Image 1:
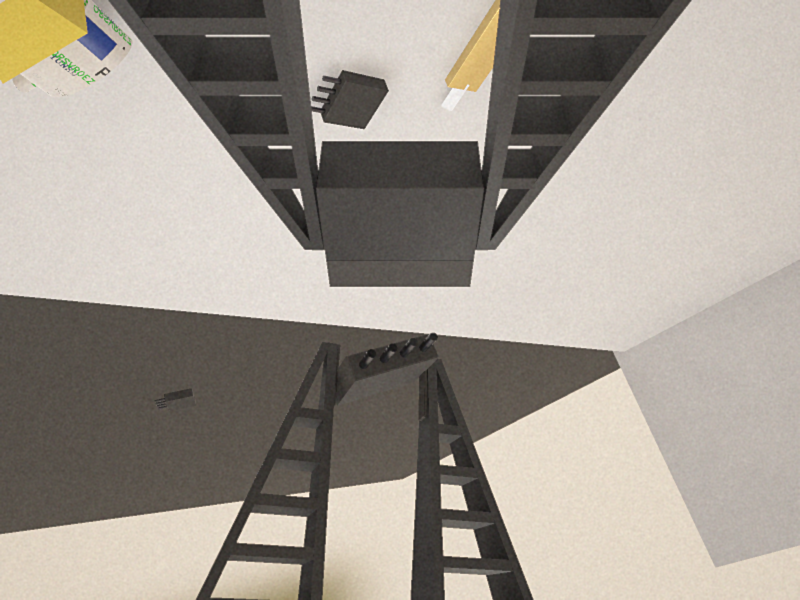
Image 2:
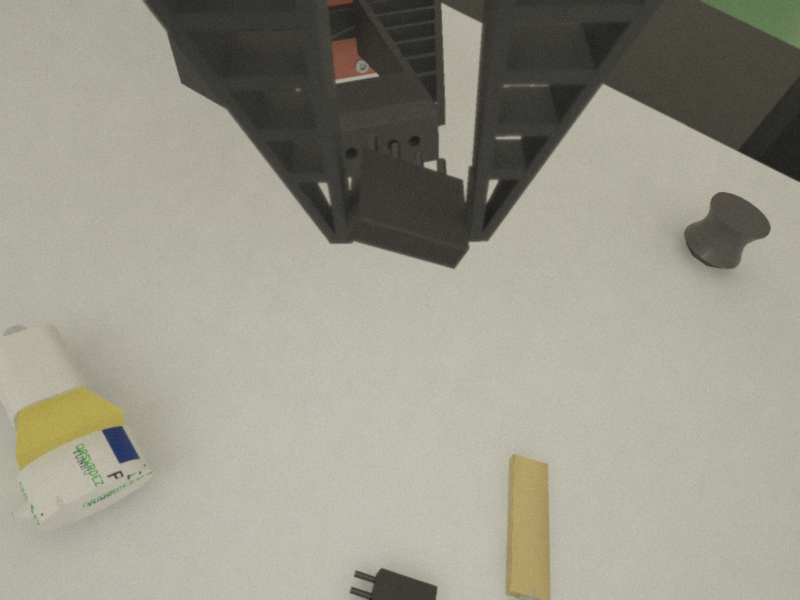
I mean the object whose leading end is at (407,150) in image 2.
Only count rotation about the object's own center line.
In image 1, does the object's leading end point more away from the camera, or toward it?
toward
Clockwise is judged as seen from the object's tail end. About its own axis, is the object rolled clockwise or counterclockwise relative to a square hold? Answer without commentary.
clockwise
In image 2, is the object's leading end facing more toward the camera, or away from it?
away
